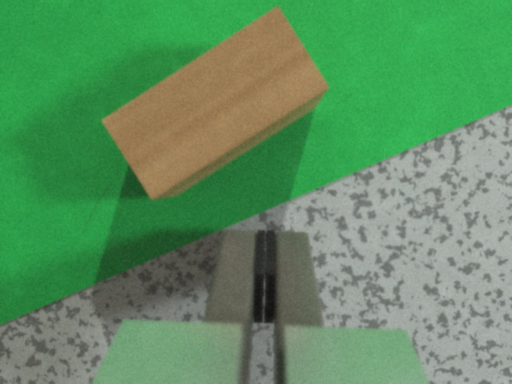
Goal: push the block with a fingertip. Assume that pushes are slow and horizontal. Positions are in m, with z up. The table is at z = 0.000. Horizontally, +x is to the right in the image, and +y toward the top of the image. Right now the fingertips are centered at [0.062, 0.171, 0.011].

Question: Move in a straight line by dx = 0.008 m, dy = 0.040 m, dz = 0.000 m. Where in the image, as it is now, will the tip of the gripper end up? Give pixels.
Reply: [296, 101]

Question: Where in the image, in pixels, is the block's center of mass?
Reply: [220, 113]

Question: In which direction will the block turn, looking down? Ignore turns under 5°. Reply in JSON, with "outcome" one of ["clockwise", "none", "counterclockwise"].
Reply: {"outcome": "counterclockwise"}
